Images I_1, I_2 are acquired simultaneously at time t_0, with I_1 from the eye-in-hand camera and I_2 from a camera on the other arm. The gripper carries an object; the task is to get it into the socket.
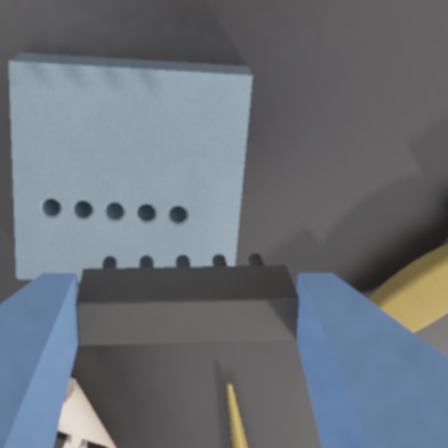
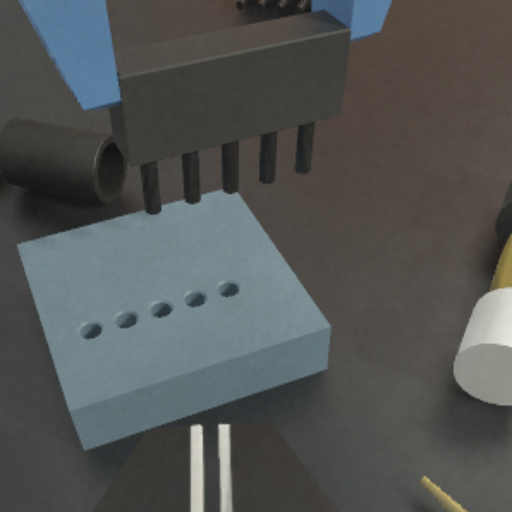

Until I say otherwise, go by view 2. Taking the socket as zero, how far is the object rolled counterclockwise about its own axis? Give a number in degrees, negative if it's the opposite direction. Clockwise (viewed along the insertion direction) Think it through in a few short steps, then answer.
Across its leading end, its midline runs from (145, 211) to (309, 168)
Matched to the socket, that would run from (144, 208) to (311, 170)
So it's rolled about 3° counterclockwise
Answer: 3
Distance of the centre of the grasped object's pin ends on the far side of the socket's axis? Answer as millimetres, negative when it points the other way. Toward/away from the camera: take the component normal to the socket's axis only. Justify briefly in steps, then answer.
View 2: leading end at (230, 189), socket at (160, 308)
View 1: leading end at (182, 261), socket at (114, 211)
Let g be the gap along the axis, d the offset away from view 2's camera, and s the offset to the right in view 2
s ≈ 17.1 mm
In view 2 it looks 20.5 mm out along the axis: 0.73 g + 0.68 d - 0.05 s = 20.5
In view 1 it looks 6.5 mm out along the axis: 0.36 g - 0.93 d + 0.04 s = 6.5
Solving: g = 25.8 mm, d = 3.7 mm
Answer: 3.7
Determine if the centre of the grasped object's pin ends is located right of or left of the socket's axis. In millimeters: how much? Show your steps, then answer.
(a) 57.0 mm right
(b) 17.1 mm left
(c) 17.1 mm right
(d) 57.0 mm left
Leading end at (230, 189), socket at (160, 308)
Gap along the axis ≈ 25.7 mm
Pushed straight in, it lands at (235, 289)
Its miss has a component of 76.9 px right
Scale that way ≈ 4.49 px/mm
Offset = 76.9 / 4.49 = 17.1 mm
Answer: c
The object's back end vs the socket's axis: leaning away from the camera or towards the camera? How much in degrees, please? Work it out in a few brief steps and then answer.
Leading end at (230, 189)
20 mm back along its center line: (229, 86)
If it were straight, that would be at (224, 87)
The difference has a component of 0.6 px away from the camera
At about 2.9 px/mm, that's 0.6 / 2.9 = 0.2 mm
Its back end leans asin(0.2 / 20) = 1° that way, so its leading end points towards the camera
Answer: Away, 1 deg
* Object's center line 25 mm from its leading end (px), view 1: (187, 316)
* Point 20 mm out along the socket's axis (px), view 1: (106, 242)
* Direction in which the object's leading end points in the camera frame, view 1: [-0.04, -0.39, 0.92]
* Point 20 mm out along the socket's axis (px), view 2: (147, 234)
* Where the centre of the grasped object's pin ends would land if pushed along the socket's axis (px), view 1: (183, 219)
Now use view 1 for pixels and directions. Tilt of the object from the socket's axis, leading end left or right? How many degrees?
Left, 3 deg
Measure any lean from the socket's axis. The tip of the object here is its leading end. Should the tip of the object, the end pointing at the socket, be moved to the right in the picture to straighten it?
Yes
